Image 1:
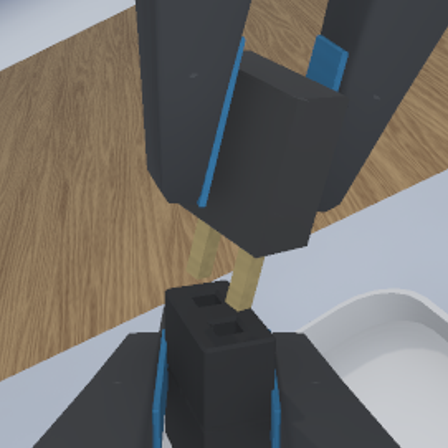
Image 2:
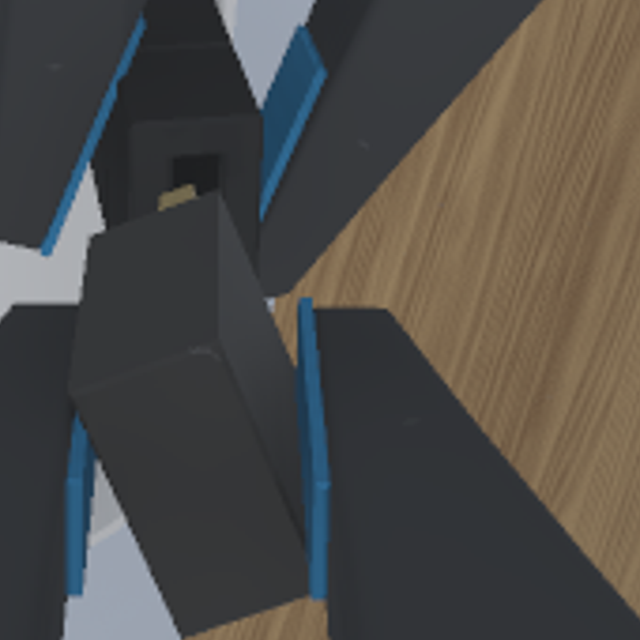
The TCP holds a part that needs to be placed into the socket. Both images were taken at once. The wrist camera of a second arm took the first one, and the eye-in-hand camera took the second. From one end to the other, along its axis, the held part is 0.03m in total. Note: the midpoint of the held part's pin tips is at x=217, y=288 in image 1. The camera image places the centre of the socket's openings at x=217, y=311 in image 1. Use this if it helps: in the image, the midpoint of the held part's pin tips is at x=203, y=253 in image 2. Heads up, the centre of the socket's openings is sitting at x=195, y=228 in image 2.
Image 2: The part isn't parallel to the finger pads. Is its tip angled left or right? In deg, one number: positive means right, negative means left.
0.0
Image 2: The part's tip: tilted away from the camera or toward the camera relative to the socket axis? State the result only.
away
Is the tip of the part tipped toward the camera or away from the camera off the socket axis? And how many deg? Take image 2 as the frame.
away, 9.6°
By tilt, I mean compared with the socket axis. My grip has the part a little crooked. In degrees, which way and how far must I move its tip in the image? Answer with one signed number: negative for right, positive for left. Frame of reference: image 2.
8.1°
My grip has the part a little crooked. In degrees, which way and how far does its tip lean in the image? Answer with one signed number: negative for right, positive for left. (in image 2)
-8.1°
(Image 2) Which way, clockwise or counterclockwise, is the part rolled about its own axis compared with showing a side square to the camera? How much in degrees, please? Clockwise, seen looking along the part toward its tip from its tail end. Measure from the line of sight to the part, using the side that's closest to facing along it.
counterclockwise, 22.4°
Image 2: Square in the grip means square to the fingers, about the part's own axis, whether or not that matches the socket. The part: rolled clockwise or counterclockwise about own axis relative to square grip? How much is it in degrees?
counterclockwise, 22.5°
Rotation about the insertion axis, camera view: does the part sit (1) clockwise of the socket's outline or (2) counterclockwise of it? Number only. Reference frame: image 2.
2
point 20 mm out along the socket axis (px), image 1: x=218, y=166
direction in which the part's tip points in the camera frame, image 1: [-0.22, 0.92, 0.33]
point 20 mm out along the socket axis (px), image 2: x=249, y=401
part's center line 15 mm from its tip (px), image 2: x=201, y=361
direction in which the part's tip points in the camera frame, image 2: [0.00, -0.26, 0.97]
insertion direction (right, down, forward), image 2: [-0.18, -0.37, 0.91]
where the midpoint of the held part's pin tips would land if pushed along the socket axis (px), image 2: x=195, y=228
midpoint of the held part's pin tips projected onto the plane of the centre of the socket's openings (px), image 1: x=217, y=311
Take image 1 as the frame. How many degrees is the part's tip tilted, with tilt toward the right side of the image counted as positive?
-12.1°
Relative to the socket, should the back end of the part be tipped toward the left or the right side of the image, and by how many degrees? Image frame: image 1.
Toward the left side, 12.1 degrees
